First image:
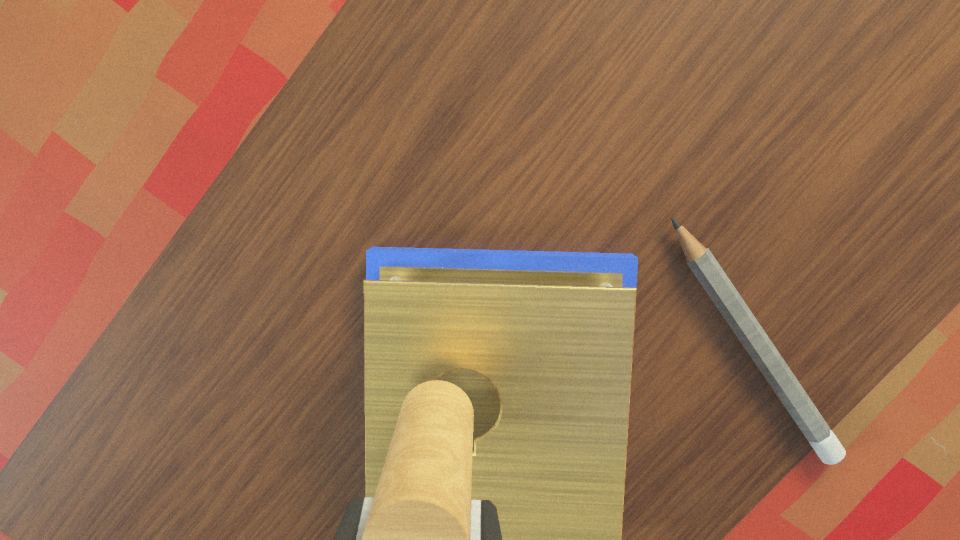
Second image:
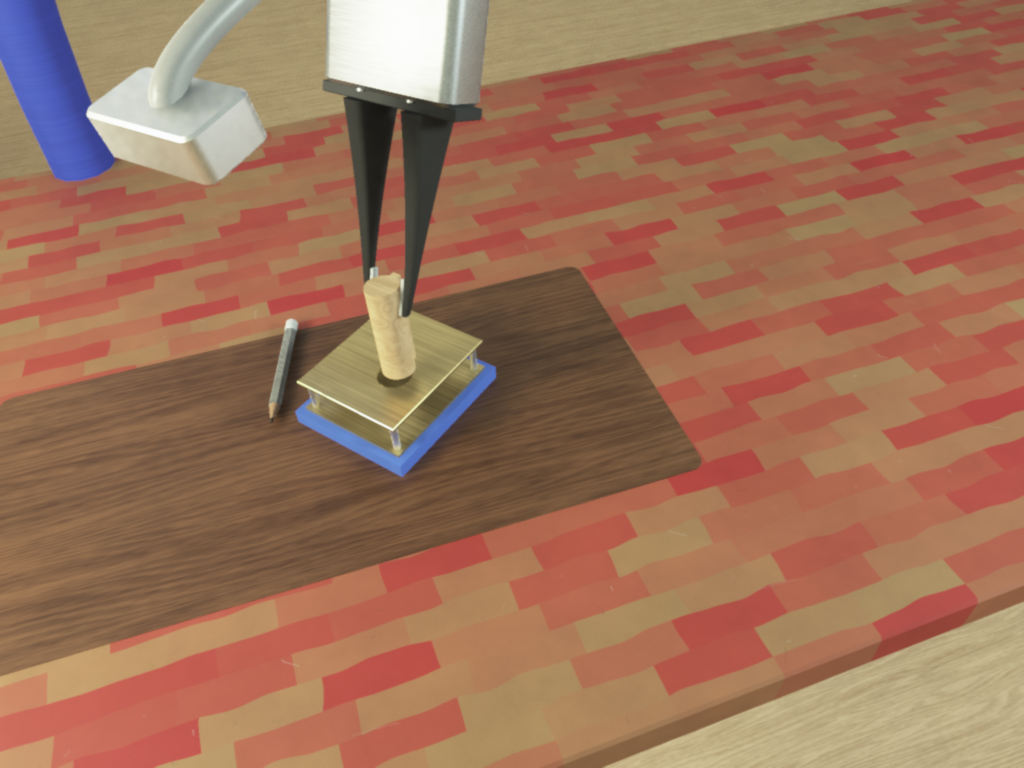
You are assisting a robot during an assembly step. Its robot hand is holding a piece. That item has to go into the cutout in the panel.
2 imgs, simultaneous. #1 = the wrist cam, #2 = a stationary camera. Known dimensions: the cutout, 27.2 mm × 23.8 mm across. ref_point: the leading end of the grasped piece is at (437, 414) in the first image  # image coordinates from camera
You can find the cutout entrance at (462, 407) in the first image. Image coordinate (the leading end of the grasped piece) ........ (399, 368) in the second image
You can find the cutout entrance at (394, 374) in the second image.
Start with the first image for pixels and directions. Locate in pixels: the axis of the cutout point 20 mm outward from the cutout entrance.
(456, 434)
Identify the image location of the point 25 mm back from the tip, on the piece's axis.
(430, 455)
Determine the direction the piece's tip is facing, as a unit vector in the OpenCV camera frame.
[0.01, -0.19, 0.98]
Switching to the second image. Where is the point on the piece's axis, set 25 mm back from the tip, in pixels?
(392, 338)
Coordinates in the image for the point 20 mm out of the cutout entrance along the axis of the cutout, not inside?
(390, 351)
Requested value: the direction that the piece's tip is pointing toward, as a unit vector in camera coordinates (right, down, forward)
[0.06, 0.73, 0.68]
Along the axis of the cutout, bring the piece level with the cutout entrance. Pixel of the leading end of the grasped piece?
(401, 378)
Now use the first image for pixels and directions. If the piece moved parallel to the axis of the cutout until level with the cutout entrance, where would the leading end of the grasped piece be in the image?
(440, 402)
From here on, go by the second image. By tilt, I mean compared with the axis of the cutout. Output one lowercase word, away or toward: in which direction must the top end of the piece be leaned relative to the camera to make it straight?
toward
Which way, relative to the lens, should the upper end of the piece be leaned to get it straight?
Toward the lens
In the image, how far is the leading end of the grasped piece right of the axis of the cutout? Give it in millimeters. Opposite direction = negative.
4
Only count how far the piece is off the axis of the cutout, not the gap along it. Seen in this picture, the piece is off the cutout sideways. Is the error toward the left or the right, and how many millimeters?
Toward the right, 4 mm
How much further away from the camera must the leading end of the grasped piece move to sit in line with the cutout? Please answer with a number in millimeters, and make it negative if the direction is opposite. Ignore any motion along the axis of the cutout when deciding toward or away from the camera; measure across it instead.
6
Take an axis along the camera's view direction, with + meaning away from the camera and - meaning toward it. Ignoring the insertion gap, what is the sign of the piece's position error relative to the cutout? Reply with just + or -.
-
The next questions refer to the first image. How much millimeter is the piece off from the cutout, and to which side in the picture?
7 mm to the left
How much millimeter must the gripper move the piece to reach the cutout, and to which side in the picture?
7 mm to the right
